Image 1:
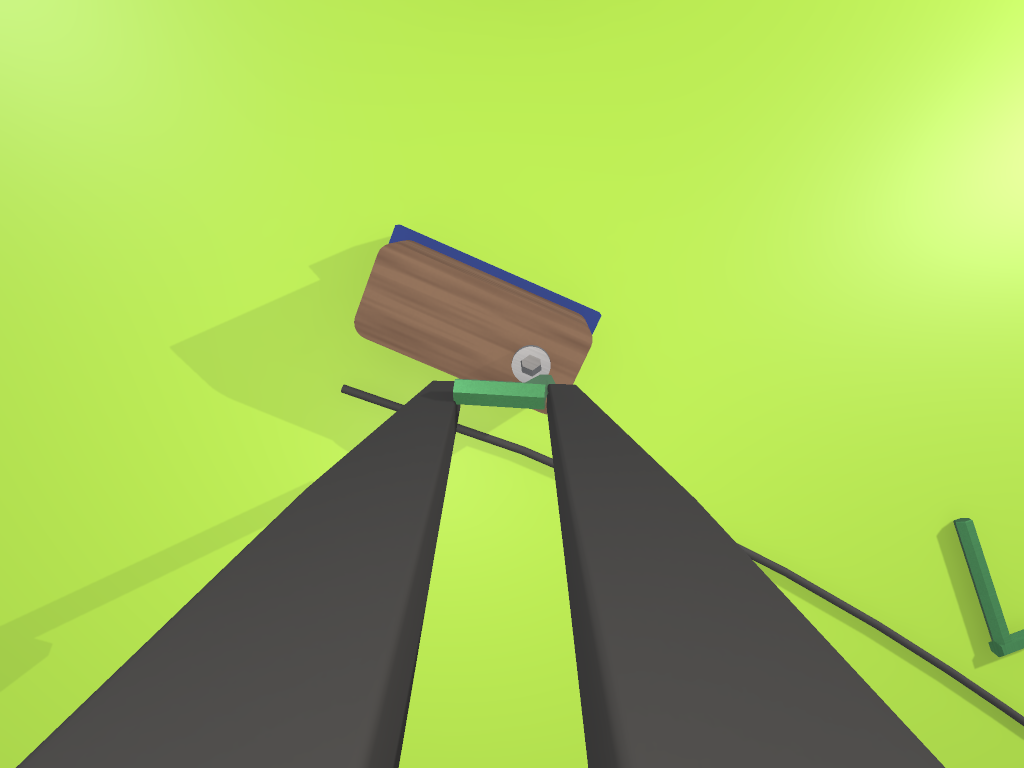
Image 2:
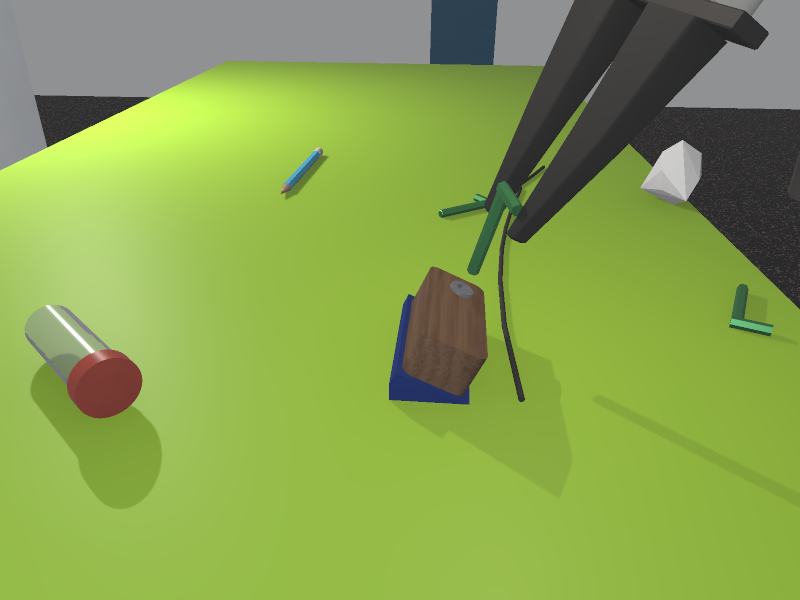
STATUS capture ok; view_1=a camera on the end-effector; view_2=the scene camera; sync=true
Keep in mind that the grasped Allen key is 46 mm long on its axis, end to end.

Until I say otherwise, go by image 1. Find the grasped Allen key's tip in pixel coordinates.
(545, 383)
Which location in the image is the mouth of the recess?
(531, 365)
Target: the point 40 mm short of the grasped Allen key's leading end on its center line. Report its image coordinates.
(532, 394)
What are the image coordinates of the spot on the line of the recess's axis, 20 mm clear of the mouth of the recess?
(530, 385)
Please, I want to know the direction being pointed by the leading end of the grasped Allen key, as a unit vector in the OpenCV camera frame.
[0.12, -0.06, 0.99]
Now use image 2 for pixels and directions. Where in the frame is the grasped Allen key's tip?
(472, 272)
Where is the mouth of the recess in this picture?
(462, 287)
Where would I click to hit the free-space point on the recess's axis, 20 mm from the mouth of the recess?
(483, 251)
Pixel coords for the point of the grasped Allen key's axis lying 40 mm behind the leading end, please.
(501, 197)
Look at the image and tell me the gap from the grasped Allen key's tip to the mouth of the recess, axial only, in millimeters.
7 mm
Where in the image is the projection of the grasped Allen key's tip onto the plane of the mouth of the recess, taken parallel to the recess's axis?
(465, 284)
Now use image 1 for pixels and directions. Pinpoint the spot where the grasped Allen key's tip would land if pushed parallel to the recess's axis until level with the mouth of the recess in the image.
(545, 376)
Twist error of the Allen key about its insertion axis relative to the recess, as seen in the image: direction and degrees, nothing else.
counterclockwise 21.4°
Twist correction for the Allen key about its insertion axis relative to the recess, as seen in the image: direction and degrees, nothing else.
clockwise 21.4°
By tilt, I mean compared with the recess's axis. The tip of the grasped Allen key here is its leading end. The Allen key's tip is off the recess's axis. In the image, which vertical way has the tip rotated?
Down
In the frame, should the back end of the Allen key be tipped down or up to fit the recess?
down
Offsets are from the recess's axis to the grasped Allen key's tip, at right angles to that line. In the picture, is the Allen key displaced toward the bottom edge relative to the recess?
Yes
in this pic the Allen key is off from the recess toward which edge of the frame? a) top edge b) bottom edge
b
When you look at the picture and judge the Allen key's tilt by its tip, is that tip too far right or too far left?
The tip is too far right.
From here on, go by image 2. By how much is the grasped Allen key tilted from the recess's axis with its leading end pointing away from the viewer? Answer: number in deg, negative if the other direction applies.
11.4
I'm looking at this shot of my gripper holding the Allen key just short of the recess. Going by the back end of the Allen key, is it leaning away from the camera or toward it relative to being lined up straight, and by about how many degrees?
Toward the camera, 11.4°
